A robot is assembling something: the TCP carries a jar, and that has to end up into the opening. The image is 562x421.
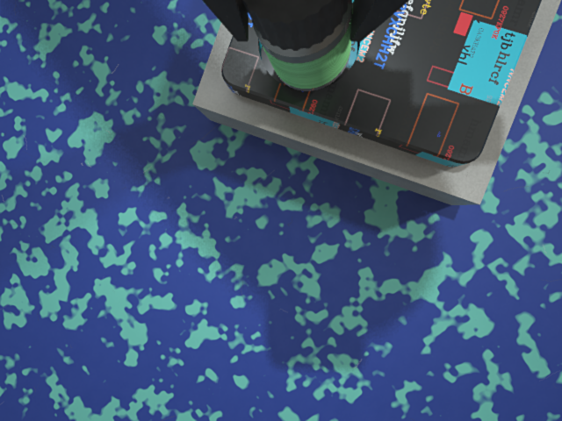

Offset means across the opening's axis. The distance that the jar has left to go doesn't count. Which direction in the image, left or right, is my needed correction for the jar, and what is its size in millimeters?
Left, 0.9 mm
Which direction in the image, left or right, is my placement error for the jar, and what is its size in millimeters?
Right, 0.9 mm
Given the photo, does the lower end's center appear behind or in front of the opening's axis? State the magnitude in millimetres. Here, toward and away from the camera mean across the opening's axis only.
In front, 6.7 mm
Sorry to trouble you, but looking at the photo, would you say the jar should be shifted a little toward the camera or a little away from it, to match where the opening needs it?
away
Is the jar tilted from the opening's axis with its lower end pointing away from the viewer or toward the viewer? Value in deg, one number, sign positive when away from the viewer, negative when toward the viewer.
0
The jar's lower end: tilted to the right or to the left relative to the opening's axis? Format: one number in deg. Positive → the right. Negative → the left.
7
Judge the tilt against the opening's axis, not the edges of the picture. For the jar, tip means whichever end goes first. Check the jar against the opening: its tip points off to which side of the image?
Right
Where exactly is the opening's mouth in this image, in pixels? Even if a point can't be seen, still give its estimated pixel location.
(308, 39)
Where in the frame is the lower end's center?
(311, 54)
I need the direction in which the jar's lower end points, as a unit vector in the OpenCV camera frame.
[0.22, -0.01, 0.98]
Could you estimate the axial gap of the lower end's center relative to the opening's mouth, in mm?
2.5 mm
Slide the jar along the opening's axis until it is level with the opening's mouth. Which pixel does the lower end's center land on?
(310, 57)
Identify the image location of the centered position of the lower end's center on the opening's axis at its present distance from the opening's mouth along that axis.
(308, 35)
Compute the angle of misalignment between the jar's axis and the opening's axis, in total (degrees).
7°
